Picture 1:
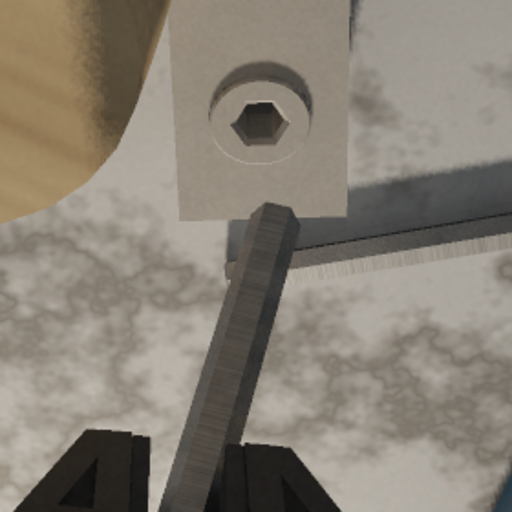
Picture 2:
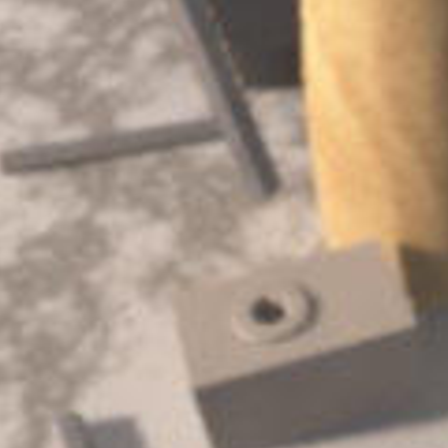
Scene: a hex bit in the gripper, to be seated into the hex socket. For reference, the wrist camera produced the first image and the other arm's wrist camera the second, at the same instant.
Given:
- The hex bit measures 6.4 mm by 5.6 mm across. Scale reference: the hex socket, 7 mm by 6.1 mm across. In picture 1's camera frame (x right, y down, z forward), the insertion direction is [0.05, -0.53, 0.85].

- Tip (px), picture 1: [276, 217]
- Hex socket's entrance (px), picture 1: [260, 123]
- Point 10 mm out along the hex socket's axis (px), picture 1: [263, 161]
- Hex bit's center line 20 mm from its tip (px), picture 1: [241, 334]
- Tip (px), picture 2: [267, 192]
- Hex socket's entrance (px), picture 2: [270, 309]
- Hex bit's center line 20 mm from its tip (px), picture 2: [223, 87]
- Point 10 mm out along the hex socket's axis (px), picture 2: [261, 273]
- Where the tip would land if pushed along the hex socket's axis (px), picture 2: [292, 307]
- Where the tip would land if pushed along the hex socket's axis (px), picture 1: [266, 99]

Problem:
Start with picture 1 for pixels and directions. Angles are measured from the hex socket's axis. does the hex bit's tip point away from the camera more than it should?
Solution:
no

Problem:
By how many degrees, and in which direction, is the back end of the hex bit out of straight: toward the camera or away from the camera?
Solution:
8°, away from the camera

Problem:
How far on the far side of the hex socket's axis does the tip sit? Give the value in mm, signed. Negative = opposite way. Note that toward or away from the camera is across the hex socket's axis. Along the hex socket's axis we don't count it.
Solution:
-4

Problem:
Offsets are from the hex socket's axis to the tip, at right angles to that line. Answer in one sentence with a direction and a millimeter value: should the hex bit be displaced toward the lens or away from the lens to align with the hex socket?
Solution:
It should be displaced 4 mm away from the lens.

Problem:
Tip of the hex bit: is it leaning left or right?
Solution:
Right.

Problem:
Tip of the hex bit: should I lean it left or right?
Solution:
Left.

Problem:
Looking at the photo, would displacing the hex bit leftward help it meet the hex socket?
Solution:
Yes

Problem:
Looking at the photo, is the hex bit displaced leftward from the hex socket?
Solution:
No

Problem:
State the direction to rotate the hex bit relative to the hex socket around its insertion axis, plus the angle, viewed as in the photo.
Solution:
counterclockwise, 8°

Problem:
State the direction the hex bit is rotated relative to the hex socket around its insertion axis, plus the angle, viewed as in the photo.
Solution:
clockwise, 8°
